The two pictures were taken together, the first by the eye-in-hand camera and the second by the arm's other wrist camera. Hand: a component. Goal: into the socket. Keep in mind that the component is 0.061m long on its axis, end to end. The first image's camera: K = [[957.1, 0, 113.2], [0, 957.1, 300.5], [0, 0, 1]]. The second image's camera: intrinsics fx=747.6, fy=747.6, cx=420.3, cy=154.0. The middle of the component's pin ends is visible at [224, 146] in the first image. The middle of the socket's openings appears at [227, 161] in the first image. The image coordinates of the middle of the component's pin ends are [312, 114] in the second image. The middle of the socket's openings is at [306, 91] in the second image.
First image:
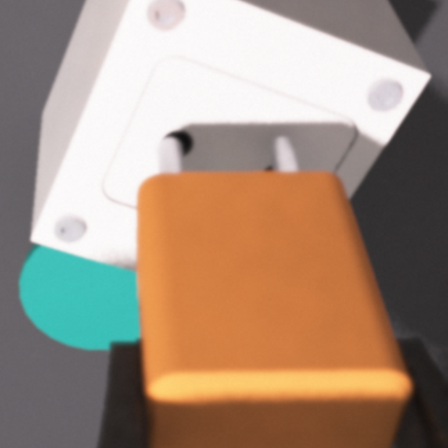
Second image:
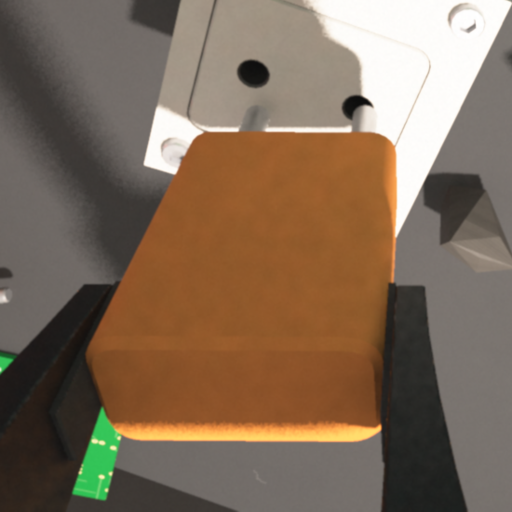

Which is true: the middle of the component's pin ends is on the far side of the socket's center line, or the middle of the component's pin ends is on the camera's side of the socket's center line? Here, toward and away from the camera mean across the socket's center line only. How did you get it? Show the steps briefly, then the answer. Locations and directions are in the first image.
The first image: leading end at [224, 146], socket at [227, 161]
The second image: leading end at [312, 114], socket at [306, 91]
Let g be the gap along the axis, d the offset away from the first image's camera, and s the offset to the right in the first image
s ≈ 0.0 mm
In the first image it looks -2.4 mm out along the axis: 0.54 g + 0.84 d = -2.4
In the second image it looks 3.7 mm out along the axis: 0.52 g - 0.74 d + 0.44 s = 3.7
Solving: g = 1.6 mm, d = -3.9 mm
Answer: camera's side
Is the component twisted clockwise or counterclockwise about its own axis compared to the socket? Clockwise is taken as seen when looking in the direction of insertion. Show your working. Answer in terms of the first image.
Across its leading end, its midline runs from [156, 147] to [293, 146]
Matched to the socket, that would run from [162, 125] to [285, 167]
So it's rolled about 21° counterclockwise
Answer: counterclockwise
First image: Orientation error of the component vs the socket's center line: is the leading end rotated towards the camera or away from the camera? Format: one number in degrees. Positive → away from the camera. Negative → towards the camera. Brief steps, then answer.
Leading end at [224, 146]
50 mm back along its center line: [263, 358]
If it were straight, that would be at [263, 348]
The difference has a component of 10.0 px away from the camera
At about 5.55 px/mm, that's 10.0 / 5.55 = 1.8 mm
Its rear end leans asin(1.8 / 50) = 2° that way, so its leading end points towards the camera
Answer: -2
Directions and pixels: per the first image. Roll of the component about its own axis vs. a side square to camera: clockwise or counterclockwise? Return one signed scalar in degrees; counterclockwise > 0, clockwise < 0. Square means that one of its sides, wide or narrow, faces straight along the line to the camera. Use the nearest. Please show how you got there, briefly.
Across its leading end, its midline runs from [156, 147] to [293, 146]
Square to the camera, that would run from [157, 160] to [293, 132]
So it's rolled about 13° clockwise
Answer: -13
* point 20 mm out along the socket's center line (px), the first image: [240, 228]
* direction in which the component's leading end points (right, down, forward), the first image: [-0.02, -0.67, 0.74]
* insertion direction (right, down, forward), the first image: [-0.01, -0.64, 0.76]
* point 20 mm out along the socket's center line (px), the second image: [289, 156]
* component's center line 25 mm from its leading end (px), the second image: [290, 198]
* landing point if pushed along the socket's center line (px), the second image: [313, 110]
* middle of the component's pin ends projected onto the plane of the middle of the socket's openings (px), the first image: [223, 141]
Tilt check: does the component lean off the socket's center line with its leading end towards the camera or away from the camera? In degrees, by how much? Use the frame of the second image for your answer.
2° away
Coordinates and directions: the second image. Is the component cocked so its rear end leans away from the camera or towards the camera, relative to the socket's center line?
towards
